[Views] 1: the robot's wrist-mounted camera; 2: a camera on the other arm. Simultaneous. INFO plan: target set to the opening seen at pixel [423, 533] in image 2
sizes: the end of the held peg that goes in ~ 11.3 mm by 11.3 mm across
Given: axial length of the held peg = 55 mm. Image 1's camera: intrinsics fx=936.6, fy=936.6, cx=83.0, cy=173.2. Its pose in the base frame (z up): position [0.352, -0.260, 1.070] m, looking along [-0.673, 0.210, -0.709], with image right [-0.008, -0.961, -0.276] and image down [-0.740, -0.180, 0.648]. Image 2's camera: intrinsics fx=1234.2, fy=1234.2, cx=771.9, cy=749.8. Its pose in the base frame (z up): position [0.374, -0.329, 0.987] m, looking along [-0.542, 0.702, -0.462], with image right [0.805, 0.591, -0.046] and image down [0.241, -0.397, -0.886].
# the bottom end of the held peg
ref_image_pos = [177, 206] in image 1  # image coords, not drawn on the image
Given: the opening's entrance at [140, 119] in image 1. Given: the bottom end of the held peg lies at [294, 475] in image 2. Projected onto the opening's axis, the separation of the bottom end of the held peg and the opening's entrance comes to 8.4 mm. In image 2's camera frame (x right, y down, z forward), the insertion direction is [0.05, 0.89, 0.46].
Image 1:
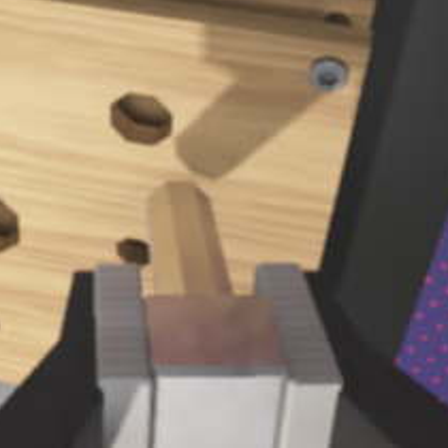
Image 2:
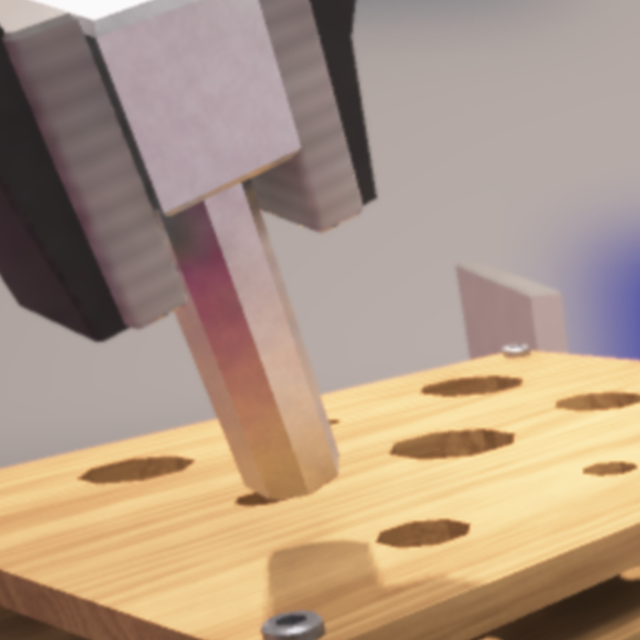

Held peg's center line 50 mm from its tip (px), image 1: [211, 393]
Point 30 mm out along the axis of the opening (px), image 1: [96, 234]
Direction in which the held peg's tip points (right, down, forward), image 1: [0.00, -0.47, 0.88]
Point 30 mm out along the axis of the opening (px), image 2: [378, 286]
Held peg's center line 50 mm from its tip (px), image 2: [137, 42]
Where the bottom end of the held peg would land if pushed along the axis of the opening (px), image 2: [309, 539]
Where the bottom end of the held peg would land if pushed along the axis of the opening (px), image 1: [186, 176]
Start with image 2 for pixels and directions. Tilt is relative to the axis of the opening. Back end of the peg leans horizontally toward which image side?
Left
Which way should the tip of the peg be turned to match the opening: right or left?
Left
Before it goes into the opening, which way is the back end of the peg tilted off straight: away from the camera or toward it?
The back end is tilted 21° toward the camera.
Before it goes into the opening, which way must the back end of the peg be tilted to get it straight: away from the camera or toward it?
The back end must be tilted 21° away from the camera.
